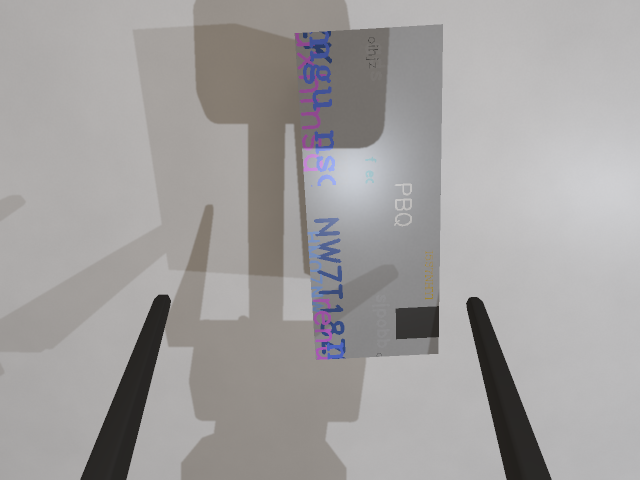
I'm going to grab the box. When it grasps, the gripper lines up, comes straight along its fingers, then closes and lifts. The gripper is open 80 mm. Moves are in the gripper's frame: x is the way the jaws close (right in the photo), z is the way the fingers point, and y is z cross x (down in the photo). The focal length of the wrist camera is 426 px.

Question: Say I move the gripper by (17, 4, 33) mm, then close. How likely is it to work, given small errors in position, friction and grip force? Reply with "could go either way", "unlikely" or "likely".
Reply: likely
